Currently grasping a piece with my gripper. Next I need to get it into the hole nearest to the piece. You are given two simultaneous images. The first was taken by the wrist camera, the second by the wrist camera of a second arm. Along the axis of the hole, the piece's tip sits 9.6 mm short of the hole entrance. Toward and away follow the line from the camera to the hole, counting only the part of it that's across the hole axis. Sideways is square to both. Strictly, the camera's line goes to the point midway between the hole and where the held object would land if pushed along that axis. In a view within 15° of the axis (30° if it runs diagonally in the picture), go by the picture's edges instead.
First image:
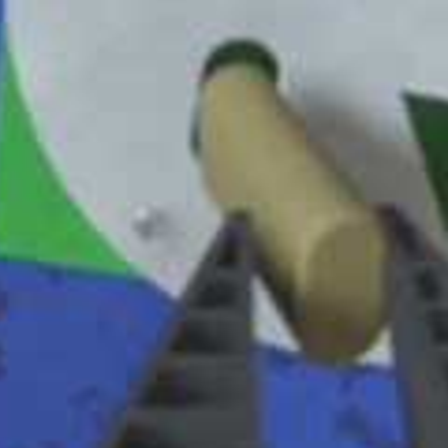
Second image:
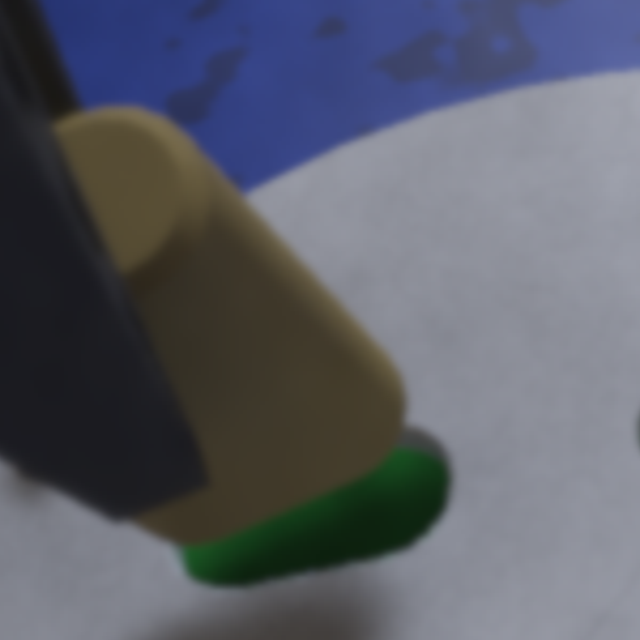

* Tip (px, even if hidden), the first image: (235, 132)
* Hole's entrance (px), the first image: (236, 109)
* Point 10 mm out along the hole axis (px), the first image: (235, 133)
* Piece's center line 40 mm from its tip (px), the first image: (327, 267)
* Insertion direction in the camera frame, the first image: [0.05, -0.46, 0.88]
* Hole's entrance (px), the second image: (308, 505)
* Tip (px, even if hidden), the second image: (268, 442)
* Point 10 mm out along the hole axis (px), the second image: (266, 439)
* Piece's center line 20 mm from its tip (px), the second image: (176, 370)
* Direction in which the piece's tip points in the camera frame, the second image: [0.11, 0.23, 0.97]
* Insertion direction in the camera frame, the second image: [0.16, 0.51, 0.85]
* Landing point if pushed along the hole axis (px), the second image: (307, 505)
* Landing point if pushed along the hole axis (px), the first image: (236, 109)

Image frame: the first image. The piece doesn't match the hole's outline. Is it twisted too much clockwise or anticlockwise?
anticlockwise

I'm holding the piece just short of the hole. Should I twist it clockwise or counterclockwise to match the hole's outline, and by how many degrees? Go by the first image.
Clockwise, 12.4 degrees.

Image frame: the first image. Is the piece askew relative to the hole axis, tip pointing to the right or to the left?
Left

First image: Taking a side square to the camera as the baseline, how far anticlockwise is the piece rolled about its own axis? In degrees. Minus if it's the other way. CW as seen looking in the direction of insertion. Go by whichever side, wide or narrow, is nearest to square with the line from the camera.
-28.7

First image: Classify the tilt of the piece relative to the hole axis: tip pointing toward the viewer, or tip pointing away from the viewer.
Toward

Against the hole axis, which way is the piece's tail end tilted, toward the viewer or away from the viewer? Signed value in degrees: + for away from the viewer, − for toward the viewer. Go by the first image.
3.0
